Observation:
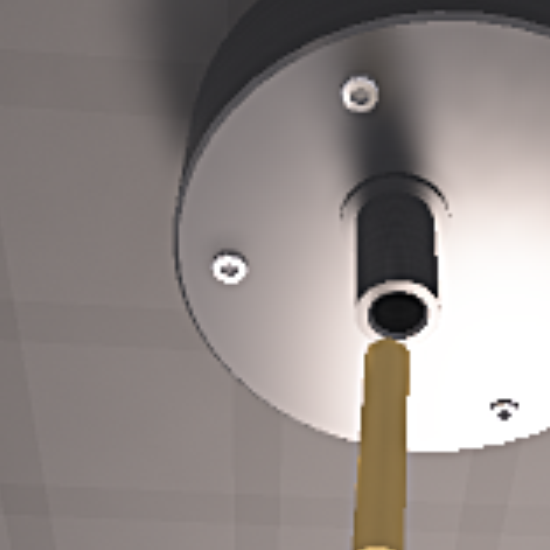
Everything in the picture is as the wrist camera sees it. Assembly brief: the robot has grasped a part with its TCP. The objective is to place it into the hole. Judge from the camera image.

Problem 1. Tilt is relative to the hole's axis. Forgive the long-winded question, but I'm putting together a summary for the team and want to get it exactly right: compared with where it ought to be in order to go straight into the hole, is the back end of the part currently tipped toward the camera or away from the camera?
Away
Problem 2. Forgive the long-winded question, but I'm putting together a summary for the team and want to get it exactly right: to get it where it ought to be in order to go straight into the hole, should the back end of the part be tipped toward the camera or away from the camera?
Toward
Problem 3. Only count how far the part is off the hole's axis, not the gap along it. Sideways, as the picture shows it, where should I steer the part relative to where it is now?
Further right
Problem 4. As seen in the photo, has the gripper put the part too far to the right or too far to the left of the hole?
It has put it too far to the left.
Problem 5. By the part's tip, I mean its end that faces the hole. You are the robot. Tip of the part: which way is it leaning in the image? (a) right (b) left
a
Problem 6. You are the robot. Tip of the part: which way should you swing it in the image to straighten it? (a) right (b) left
b
